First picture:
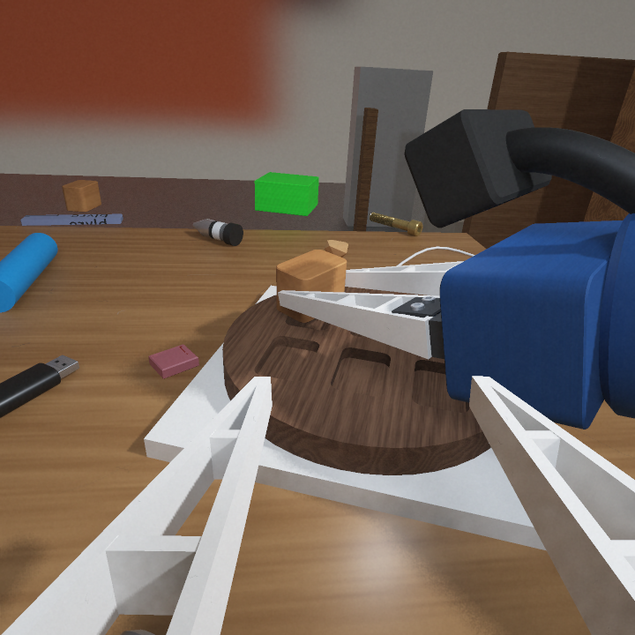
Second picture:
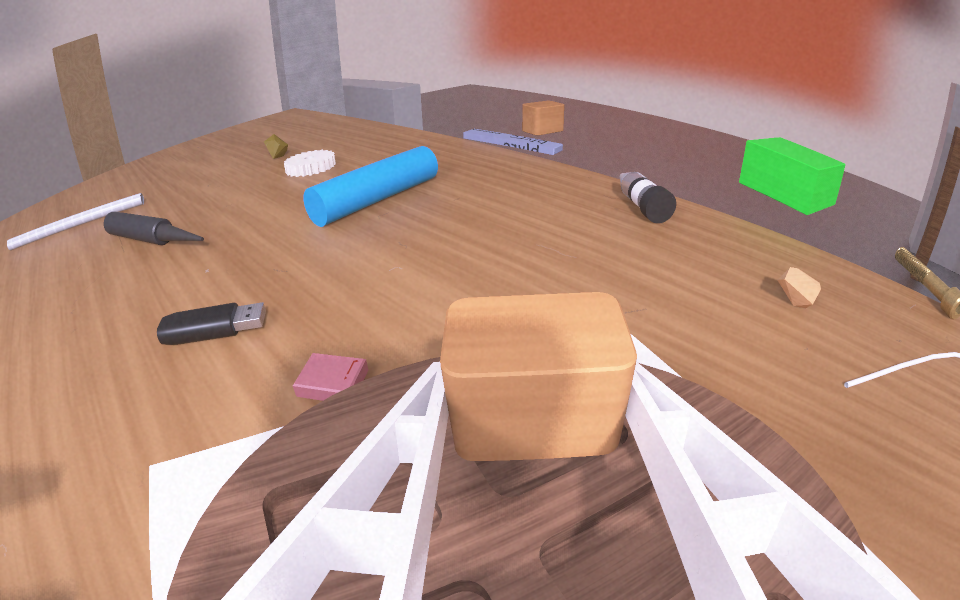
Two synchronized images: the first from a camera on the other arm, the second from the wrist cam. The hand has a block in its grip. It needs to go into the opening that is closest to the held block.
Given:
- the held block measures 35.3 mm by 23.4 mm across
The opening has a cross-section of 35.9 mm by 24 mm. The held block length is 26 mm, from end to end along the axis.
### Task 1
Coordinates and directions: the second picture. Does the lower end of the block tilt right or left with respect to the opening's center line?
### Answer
Right
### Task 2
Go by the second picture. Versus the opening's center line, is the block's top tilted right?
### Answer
No
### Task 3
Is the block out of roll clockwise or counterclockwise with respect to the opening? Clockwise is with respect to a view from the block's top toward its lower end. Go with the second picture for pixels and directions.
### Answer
Clockwise
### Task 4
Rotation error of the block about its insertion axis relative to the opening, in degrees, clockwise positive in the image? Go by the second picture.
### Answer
+28
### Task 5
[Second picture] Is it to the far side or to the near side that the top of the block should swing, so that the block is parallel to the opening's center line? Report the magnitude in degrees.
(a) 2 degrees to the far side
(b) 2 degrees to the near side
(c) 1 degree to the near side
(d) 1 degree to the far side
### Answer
a
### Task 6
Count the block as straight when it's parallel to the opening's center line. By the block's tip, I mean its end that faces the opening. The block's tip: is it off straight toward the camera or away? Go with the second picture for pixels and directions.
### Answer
Away, by 2°.
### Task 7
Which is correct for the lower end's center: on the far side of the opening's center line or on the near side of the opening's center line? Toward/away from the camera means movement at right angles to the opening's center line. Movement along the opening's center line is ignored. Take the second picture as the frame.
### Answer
Near side
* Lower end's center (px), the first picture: (310, 305)
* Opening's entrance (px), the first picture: (312, 312)
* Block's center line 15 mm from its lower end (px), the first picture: (311, 281)
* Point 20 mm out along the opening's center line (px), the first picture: (314, 280)
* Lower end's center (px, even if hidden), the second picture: (535, 418)
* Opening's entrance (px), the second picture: (545, 433)
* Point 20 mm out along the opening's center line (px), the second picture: (551, 370)
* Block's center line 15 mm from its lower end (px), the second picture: (536, 370)
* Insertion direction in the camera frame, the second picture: [0.02, 0.83, 0.56]
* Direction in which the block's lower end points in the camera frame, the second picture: [0.07, 0.81, 0.58]
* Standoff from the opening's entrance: 5.9 mm
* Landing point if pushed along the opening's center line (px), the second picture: (534, 434)
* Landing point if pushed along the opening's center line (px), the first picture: (310, 314)
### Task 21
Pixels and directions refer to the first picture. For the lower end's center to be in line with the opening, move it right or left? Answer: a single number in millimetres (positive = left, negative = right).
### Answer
-1.4
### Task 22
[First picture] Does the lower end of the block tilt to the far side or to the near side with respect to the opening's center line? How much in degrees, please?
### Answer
3 degrees to the far side
